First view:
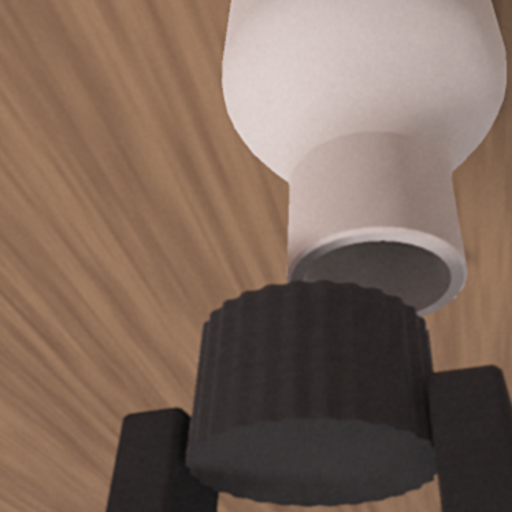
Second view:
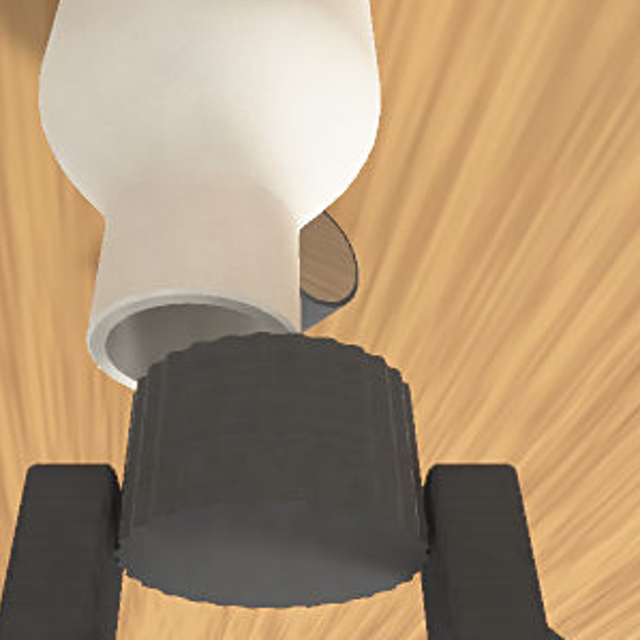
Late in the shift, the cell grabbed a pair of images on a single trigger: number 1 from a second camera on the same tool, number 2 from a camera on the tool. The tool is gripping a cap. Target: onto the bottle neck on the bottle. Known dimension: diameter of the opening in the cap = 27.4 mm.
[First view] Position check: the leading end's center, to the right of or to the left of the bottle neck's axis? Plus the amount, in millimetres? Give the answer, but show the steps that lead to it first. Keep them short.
Leading end at (315, 340), bottle neck at (376, 283)
Gap along the axis ≈ 7.3 mm
Pushed straight on, it lands at (315, 295)
Its miss has a component of 61.8 px left
Scale that way ≈ 6.65 px/mm
Offset = 61.8 / 6.65 = 9.3 mm
=> Left, 9.3 mm

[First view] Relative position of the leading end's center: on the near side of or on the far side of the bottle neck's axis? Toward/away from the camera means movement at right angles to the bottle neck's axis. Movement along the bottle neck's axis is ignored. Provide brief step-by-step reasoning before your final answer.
The first view: leading end at (315, 340), bottle neck at (376, 283)
The second view: leading end at (272, 405), bottle neck at (194, 352)
Let g be the gap along the axis, d the offset away from the first view's camera, and s the offset to the right in the first view
s ≈ -9.3 mm
In the first view it looks 7.6 mm out along the axis: 0.86 g + 0.51 d + 0.03 s = 7.6
In the second view it looks 5.6 mm out along the axis: 0.87 g - 0.49 d - 0.08 s = 5.6
Solving: g = 7.3 mm, d = 3.1 mm
=> Far side

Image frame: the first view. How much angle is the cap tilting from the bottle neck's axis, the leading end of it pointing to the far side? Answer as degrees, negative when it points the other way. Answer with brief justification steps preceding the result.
Leading end at (315, 340)
10 mm back along its center line: (315, 410)
If it were straight, that would be at (315, 410)
The difference has a component of 0.0 px to the near side
At about 3.01 px/mm, that's 0.0 / 3.01 = 0.0 mm
Its rear end leans asin(0.0 / 10) = 0° that way
=> 0
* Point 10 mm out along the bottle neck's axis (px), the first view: (381, 346)
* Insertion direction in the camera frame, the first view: [0.00, -0.71, 0.70]
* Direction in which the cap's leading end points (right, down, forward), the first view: [0.00, -0.71, 0.70]
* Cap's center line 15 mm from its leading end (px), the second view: (272, 538)
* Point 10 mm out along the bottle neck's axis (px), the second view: (188, 429)
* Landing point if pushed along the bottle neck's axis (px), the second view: (272, 349)
